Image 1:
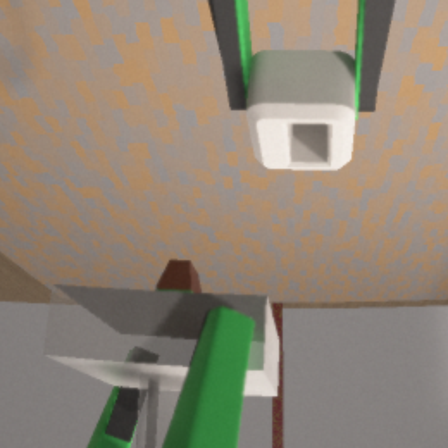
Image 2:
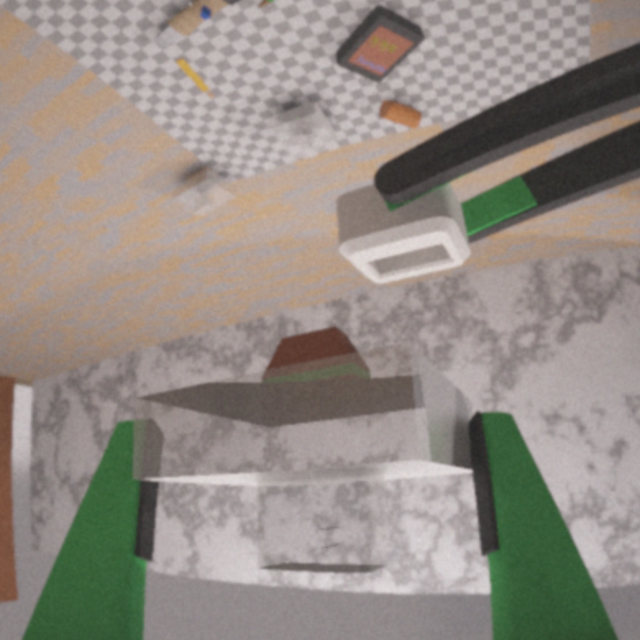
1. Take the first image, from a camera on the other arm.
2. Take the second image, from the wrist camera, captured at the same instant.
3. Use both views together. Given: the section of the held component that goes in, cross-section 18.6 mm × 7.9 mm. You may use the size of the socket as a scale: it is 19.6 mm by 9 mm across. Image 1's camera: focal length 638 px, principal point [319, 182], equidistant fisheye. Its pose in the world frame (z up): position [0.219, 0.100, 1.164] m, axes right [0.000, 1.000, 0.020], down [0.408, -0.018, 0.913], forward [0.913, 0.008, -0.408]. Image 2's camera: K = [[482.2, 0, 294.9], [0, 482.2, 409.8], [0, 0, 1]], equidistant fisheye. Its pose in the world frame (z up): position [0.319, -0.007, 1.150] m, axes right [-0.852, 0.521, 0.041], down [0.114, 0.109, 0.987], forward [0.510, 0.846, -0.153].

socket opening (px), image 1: [308, 146]
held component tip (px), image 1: [184, 267]
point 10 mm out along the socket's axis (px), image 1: [307, 186]
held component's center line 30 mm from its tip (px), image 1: [174, 395]
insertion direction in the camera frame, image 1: [0.02, -0.91, 0.41]
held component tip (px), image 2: [313, 335]
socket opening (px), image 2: [409, 262]
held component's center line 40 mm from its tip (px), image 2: [321, 553]
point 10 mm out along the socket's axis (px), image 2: [414, 298]
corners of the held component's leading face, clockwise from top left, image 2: [281, 338], [334, 325], [346, 333], [294, 344]
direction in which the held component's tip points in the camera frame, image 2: [-0.03, -0.98, 0.19]
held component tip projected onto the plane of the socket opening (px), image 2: [308, 221]
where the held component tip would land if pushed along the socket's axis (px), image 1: [194, 167]
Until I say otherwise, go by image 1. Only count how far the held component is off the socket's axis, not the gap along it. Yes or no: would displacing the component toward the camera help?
Yes
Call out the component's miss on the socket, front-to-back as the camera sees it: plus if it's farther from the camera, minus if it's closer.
+15.9 mm
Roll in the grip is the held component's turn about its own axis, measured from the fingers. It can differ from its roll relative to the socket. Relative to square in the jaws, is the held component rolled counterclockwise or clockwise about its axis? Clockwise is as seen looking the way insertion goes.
counterclockwise
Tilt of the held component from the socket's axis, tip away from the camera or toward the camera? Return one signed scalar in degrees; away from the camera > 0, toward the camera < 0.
0
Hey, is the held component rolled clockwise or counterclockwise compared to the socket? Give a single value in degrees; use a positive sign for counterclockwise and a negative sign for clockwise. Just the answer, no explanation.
-1
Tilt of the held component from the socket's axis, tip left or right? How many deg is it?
0°
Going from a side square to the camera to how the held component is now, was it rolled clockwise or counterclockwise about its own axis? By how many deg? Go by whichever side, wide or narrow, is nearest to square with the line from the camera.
counterclockwise, 12°
